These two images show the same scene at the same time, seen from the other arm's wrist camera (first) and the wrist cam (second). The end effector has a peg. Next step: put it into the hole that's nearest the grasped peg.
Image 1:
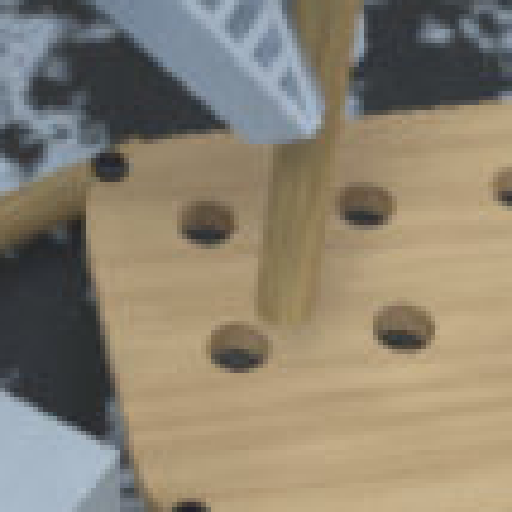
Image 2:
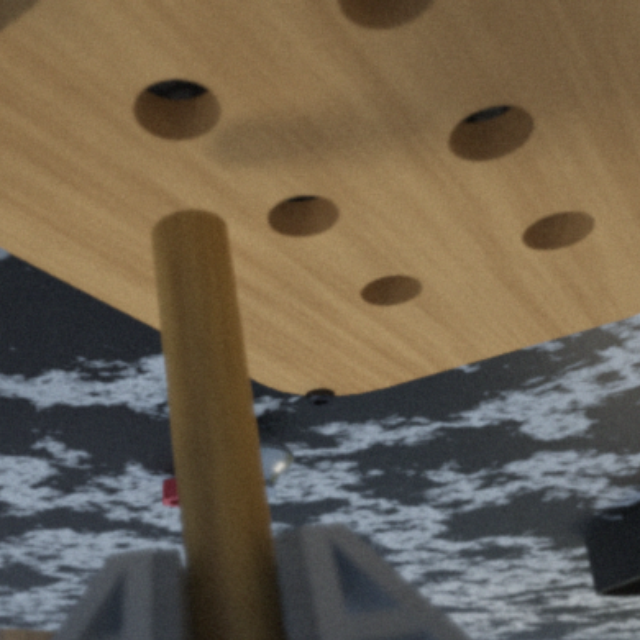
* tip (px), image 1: [283, 307]
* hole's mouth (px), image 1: [238, 347]
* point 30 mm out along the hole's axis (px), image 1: [250, 196]
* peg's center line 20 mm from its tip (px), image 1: [299, 194]
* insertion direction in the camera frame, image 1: [-0.04, 0.53, 0.85]
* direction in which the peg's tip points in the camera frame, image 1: [-0.07, 0.60, 0.79]
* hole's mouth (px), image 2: [177, 111]
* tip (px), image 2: [189, 232]
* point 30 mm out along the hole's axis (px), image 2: [179, 377]
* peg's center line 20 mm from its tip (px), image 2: [211, 408]
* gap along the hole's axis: 1.1 cm
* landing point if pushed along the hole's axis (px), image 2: [188, 148]
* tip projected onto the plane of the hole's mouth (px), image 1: [278, 358]
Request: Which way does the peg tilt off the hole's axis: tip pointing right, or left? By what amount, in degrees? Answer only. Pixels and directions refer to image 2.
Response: 5° left
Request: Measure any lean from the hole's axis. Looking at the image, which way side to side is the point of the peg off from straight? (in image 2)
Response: Left
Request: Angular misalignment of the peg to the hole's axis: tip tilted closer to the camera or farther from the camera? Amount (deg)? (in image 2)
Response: 1° farther
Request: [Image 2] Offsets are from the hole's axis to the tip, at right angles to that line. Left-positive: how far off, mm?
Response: -1 mm
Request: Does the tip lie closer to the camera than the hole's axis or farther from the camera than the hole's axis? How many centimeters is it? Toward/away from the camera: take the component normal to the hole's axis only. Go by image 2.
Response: 0.6 cm farther
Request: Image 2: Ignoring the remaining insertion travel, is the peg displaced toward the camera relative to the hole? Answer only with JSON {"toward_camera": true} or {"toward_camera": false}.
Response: {"toward_camera": false}
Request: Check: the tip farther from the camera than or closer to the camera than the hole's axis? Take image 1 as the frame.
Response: closer
